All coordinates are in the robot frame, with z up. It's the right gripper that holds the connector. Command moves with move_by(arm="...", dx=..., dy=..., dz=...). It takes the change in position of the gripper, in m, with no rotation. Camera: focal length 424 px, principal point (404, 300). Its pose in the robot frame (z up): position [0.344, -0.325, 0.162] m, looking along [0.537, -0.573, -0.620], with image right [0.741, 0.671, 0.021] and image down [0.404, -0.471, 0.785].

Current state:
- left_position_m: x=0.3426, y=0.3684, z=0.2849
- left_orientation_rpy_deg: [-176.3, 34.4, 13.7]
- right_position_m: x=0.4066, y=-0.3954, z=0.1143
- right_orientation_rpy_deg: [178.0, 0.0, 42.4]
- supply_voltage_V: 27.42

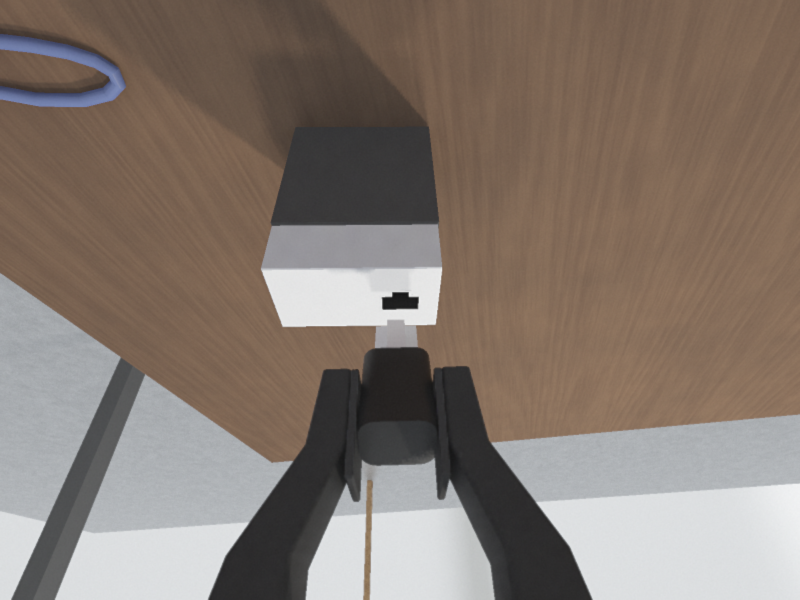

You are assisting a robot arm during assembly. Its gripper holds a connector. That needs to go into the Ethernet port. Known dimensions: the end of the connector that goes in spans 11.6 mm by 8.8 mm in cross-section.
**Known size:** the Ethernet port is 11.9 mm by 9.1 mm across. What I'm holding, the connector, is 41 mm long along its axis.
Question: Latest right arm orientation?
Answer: [178.0, 0.0, 42.4]
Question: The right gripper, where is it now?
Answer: x=0.4066, y=-0.3954, z=0.1143
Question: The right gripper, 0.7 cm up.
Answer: move_by(arm="right", dx=0.0000, dy=0.0000, dz=0.0070)
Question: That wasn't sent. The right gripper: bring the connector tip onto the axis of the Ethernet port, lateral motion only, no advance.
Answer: move_by(arm="right", dx=0.0033, dy=-0.0016, dz=0.0000)
